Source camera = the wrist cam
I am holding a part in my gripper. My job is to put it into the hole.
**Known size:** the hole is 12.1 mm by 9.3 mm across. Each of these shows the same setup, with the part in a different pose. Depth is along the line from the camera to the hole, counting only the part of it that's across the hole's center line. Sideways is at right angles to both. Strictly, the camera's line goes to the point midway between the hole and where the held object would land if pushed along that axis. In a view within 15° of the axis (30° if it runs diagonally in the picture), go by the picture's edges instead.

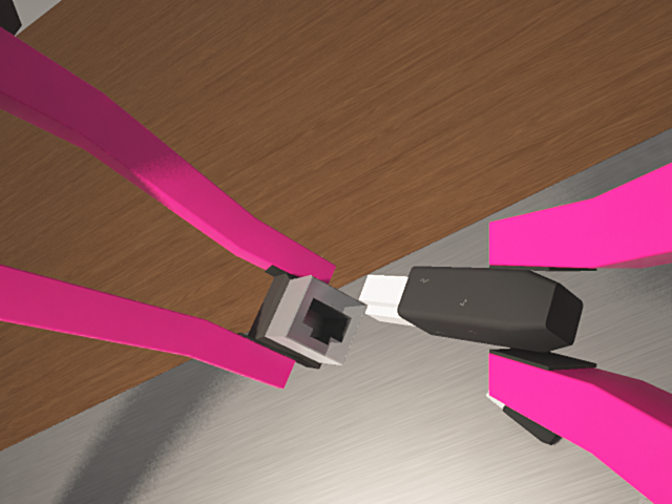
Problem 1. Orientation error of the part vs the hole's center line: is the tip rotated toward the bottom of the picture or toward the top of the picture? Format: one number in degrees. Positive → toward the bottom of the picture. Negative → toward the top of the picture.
-8

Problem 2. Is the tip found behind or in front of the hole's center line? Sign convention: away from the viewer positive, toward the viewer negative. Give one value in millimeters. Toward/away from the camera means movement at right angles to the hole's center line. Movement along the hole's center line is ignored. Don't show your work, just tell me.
10.4

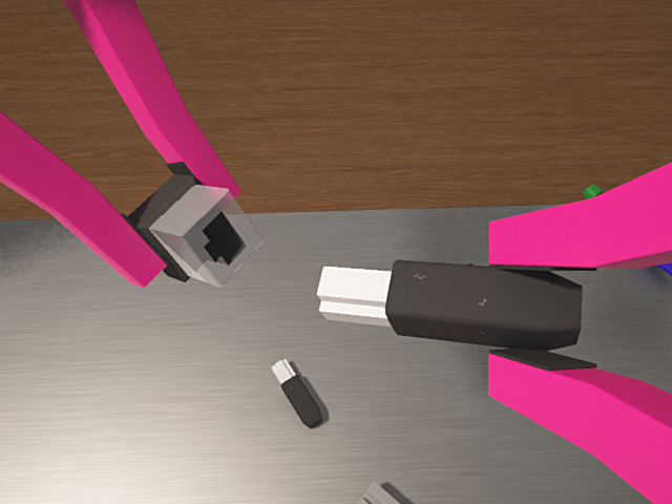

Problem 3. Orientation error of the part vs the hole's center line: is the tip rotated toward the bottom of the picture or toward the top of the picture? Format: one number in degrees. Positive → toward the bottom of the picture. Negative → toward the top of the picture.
9

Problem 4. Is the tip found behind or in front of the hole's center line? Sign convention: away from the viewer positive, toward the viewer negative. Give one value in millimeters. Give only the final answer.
7.6

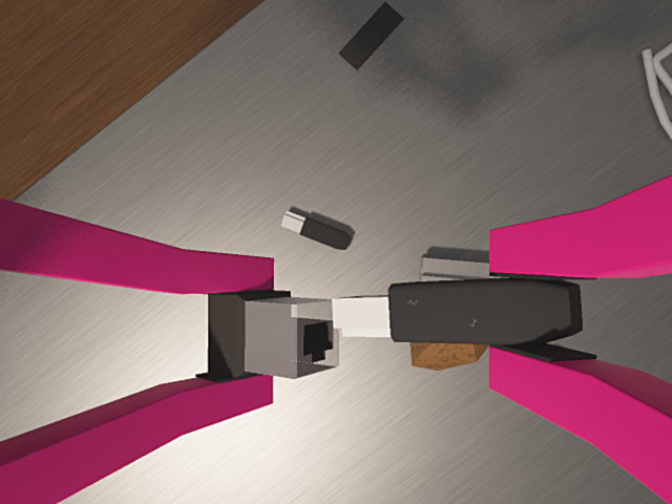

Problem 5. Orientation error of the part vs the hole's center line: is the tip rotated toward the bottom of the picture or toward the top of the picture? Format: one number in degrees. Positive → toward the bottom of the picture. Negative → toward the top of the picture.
4

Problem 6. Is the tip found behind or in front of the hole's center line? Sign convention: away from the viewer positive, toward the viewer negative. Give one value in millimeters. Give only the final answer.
-1.3

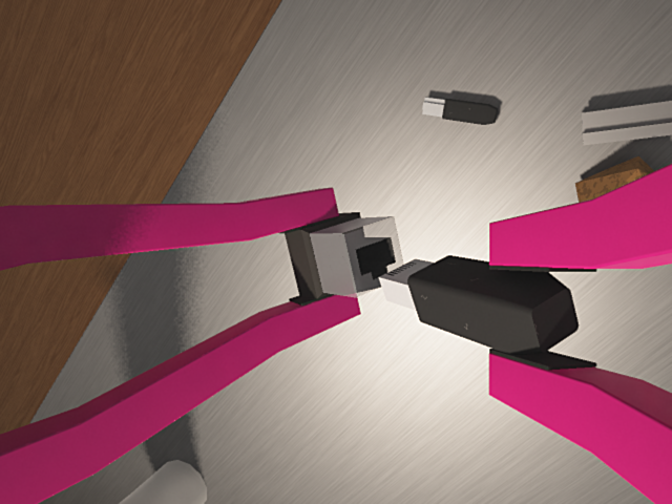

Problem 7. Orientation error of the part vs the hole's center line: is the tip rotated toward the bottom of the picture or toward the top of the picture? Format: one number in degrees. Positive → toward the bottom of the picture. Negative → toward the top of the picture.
-5

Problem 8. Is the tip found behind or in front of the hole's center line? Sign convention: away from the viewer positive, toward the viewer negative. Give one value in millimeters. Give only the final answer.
3.3

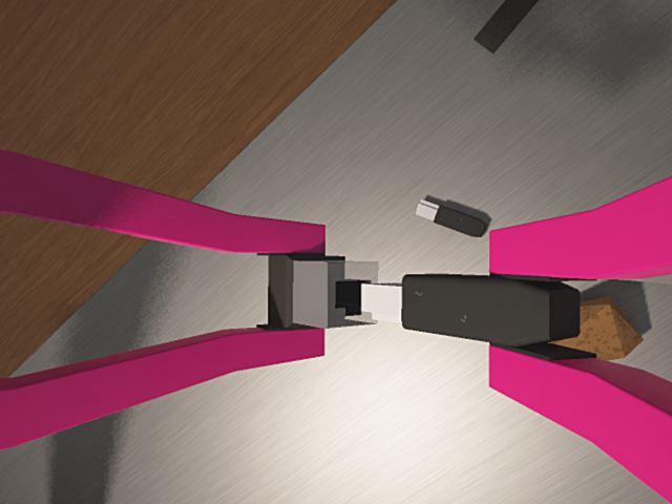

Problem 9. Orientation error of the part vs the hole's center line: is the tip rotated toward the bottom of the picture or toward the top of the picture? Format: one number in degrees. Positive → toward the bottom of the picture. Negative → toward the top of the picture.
0

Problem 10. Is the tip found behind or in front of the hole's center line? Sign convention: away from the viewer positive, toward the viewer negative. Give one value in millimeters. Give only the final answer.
0.0

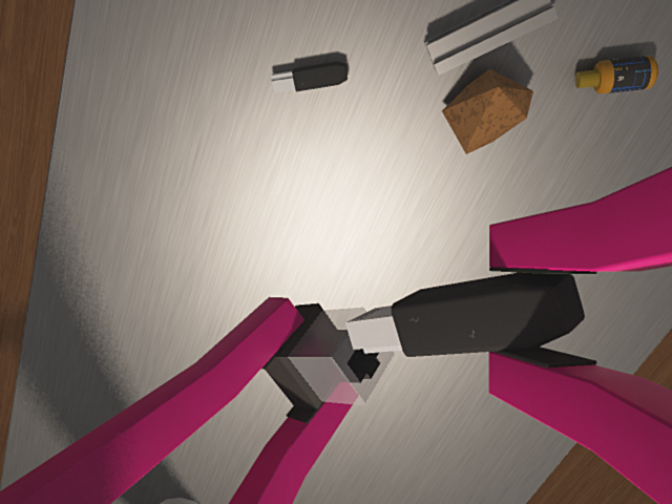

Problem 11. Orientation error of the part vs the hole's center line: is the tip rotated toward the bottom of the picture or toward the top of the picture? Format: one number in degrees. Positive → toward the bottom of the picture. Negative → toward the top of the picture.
3

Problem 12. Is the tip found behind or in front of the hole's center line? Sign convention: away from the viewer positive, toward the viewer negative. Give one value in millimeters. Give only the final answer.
-6.5

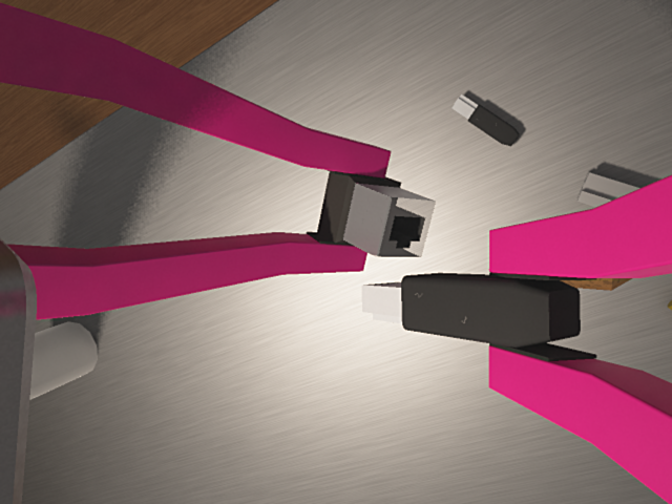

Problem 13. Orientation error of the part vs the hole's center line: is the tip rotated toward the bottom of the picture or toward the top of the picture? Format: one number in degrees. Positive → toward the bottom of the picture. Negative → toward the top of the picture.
18

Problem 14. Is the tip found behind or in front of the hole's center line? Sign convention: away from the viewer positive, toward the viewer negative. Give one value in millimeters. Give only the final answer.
-11.6

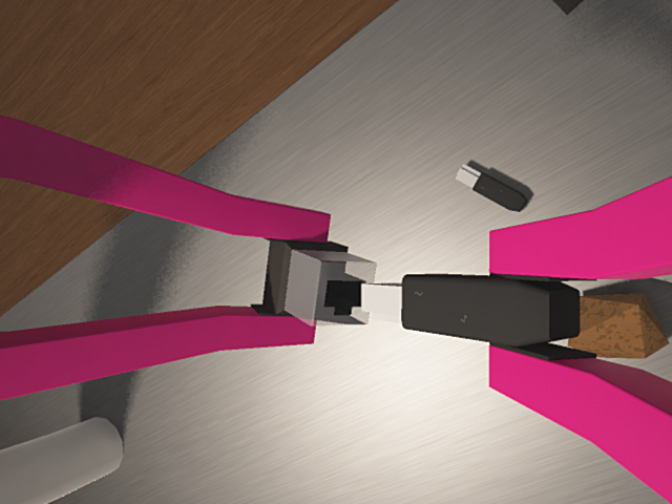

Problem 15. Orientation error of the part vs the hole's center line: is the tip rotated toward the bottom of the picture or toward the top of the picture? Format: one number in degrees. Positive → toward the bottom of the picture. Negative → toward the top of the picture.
11

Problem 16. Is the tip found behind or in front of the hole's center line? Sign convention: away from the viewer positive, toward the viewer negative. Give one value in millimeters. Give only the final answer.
3.2
